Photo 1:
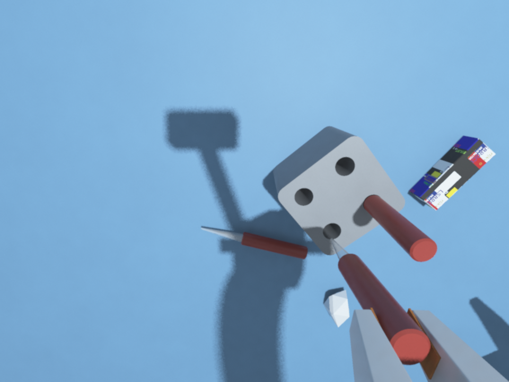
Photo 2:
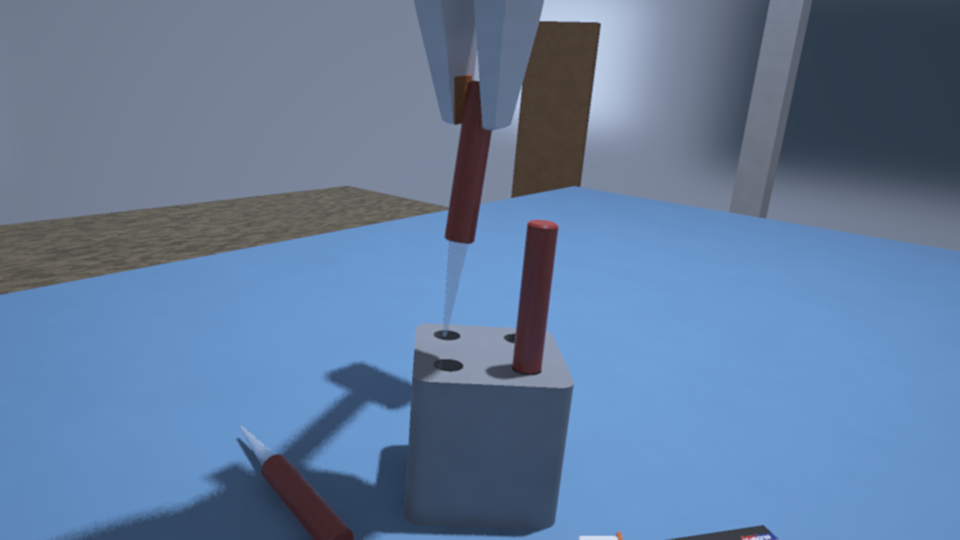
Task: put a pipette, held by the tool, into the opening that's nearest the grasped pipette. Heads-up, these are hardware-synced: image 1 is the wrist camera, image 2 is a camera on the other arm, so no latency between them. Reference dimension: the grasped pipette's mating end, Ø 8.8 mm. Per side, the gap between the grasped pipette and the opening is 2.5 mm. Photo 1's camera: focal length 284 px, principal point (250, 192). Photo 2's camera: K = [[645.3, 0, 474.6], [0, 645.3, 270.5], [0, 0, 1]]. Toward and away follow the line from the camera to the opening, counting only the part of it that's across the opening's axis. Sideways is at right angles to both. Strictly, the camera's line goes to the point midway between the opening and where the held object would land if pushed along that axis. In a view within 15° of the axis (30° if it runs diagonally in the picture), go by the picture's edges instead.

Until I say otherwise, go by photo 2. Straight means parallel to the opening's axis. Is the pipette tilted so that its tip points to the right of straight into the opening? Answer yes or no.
no

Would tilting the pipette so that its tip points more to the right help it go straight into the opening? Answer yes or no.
yes

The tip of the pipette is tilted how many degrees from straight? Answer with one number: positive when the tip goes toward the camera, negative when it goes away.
+8°

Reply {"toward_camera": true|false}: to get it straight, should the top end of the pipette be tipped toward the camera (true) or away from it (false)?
{"toward_camera": true}

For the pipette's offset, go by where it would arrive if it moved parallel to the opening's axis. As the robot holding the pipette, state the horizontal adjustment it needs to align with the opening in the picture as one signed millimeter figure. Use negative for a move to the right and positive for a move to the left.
-2.8 mm

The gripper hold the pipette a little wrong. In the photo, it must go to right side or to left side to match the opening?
Right side

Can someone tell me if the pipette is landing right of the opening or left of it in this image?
It's landing left of it.

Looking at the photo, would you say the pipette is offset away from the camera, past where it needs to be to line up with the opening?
Yes

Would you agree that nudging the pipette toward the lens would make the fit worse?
No

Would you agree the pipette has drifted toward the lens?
No
